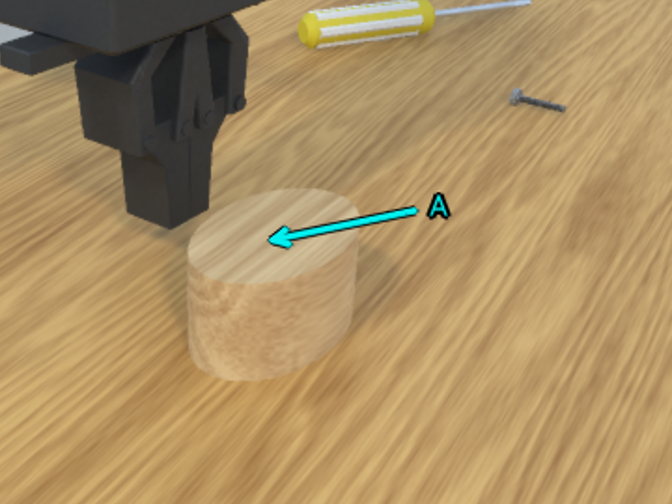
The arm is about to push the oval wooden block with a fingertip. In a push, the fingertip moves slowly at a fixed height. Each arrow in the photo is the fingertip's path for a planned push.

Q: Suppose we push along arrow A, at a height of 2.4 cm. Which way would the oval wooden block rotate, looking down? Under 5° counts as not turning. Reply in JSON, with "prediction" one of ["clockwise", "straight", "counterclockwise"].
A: {"prediction": "counterclockwise"}
